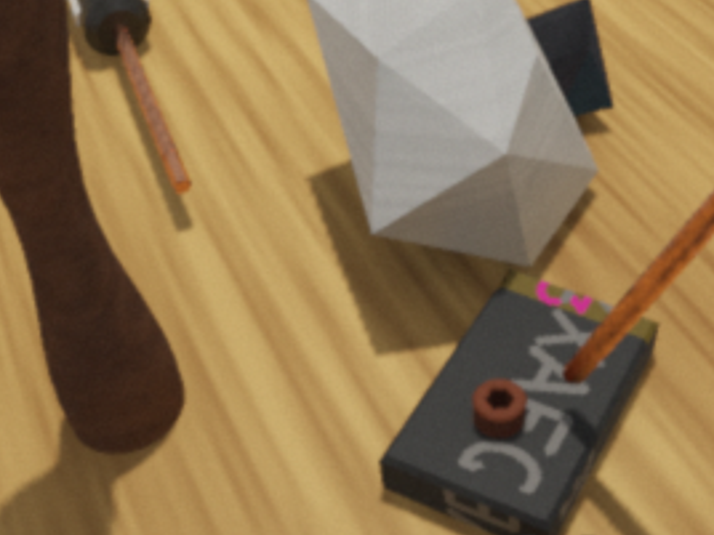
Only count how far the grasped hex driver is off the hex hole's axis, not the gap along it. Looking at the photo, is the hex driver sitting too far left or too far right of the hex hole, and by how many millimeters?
Too far right, 10 mm
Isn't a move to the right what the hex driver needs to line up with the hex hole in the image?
No
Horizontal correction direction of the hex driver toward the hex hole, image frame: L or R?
L
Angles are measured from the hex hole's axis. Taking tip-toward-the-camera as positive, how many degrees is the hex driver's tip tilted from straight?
-9 degrees
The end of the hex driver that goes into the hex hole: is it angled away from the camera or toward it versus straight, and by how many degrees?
Away from the camera, 9°
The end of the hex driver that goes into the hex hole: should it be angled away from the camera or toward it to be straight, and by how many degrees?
Toward the camera, 9°
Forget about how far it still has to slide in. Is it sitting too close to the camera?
No
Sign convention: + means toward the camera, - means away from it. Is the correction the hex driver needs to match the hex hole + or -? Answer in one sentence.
The correction is +.
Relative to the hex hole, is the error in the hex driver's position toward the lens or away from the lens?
Away from the lens
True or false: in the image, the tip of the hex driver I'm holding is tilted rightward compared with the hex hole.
False
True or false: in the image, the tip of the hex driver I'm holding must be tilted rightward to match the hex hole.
True
